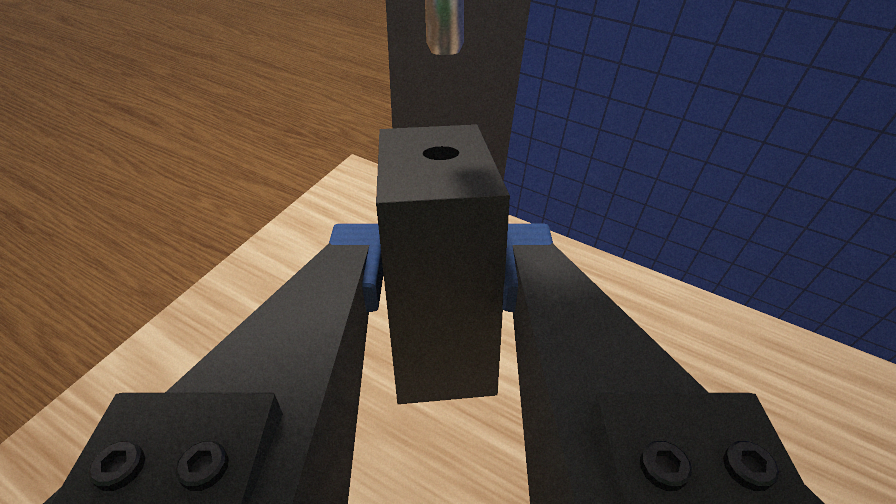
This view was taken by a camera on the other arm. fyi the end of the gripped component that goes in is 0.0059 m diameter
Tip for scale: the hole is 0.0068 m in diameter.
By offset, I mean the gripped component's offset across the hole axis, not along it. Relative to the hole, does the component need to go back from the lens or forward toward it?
Back from the lens, 2.5 mm.
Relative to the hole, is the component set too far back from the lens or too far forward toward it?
Too far forward toward the lens, 2.5 mm.
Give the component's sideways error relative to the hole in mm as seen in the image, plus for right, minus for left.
+1.1 mm
